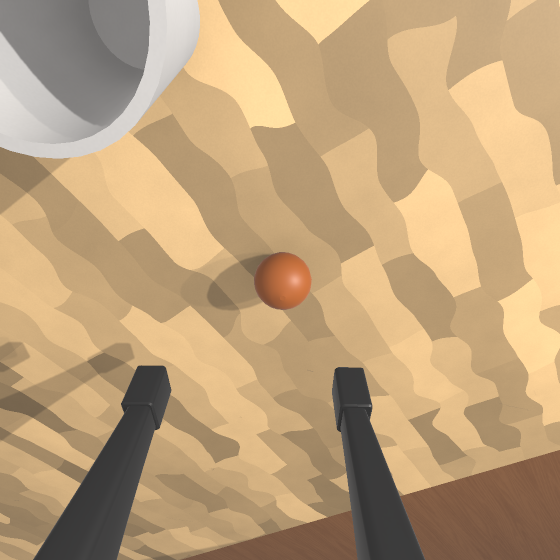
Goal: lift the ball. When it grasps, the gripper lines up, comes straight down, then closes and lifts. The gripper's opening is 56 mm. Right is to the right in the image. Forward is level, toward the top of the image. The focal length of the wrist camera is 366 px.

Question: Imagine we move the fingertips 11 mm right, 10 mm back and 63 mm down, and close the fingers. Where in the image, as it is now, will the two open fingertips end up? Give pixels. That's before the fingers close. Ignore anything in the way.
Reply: (227, 292) and (338, 293)

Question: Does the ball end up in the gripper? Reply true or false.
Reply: false

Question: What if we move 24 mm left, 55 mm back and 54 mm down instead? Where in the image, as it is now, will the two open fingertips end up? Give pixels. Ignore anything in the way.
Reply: (168, 369) and (270, 370)

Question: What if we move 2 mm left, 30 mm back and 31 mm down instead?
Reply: (194, 370) and (316, 371)

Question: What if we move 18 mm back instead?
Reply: (177, 410) and (329, 412)
